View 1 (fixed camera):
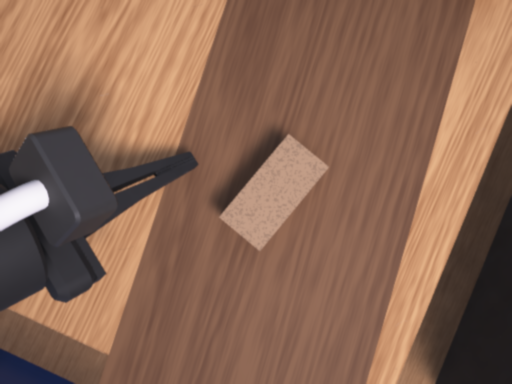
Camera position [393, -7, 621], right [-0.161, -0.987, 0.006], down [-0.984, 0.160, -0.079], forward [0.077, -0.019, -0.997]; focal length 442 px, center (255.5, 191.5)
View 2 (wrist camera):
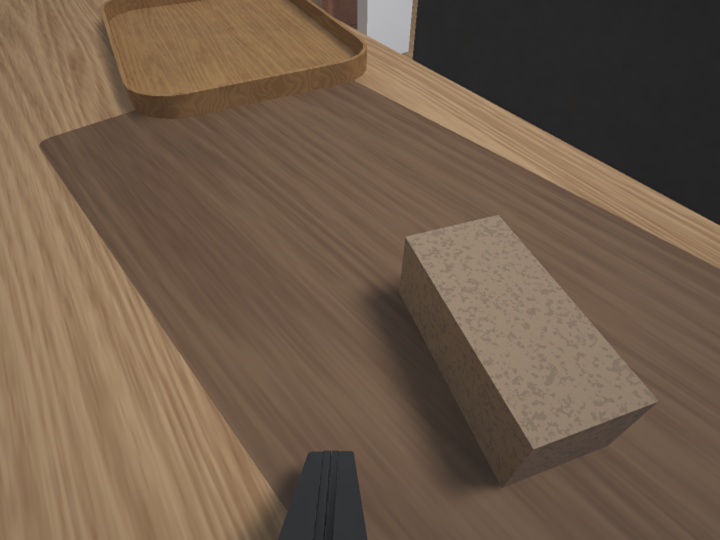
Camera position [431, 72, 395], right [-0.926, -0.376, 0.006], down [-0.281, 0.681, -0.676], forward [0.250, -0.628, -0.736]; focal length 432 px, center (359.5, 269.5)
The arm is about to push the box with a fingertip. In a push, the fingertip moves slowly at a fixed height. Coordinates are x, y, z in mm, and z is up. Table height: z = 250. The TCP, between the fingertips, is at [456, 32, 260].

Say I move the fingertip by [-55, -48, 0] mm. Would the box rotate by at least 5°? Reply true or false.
true

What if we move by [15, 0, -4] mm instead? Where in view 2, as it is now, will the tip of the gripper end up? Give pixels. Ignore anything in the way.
[288, 445]

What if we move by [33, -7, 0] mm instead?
[250, 398]

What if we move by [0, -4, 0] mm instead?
[336, 444]
